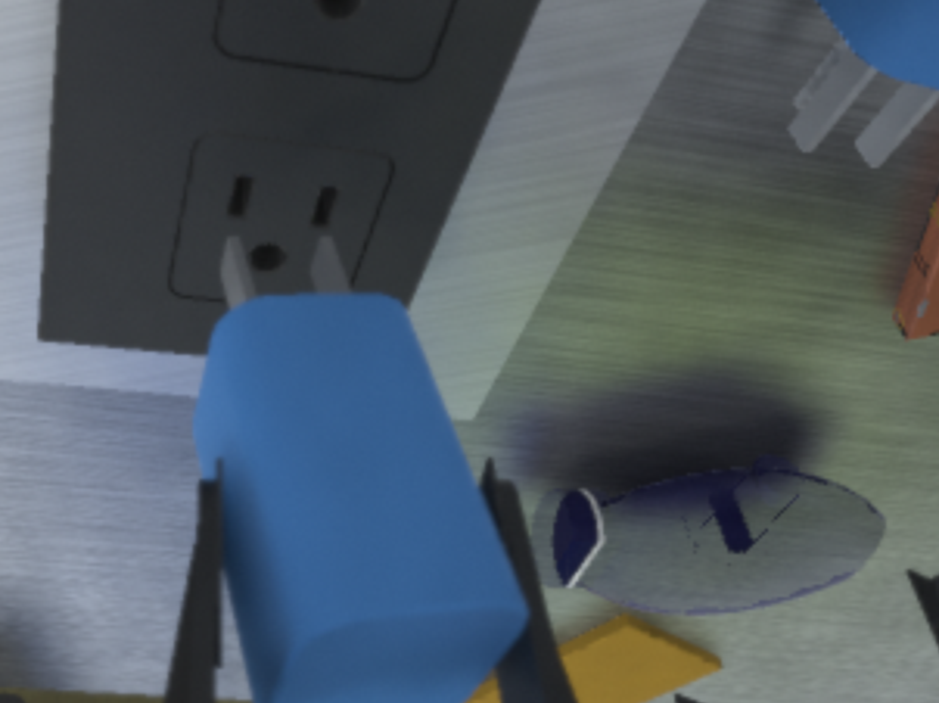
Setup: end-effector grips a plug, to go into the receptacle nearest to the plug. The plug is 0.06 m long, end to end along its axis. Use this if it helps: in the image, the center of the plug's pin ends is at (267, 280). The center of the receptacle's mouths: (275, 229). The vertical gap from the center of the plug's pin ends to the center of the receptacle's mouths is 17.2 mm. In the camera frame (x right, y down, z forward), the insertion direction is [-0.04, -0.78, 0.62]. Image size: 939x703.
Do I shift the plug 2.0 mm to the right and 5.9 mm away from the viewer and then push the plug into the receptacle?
Not yet. Swing the plug's rear end 8 degrees to the left and 3 degrees toward the viewer, pivoting on its tip. Then make that move, and slide it straight in.

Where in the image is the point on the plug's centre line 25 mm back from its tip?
(310, 421)

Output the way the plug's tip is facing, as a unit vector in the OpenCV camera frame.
[-0.19, -0.79, 0.58]

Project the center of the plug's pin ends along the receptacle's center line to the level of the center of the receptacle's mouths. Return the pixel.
(259, 200)

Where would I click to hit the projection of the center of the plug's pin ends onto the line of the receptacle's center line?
(284, 309)

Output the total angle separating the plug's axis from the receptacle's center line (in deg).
9
